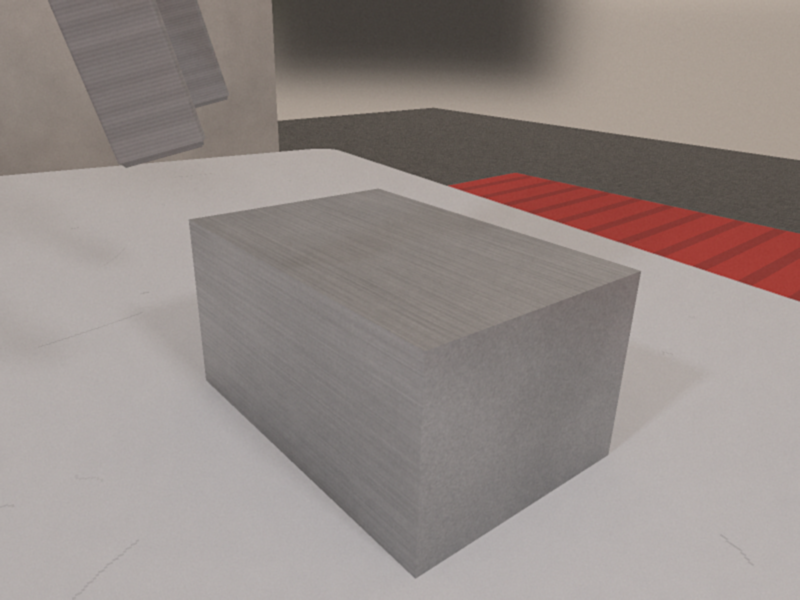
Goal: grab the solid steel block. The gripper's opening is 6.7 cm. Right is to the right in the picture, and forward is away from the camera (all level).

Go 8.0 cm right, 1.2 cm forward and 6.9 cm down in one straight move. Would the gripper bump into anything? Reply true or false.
true
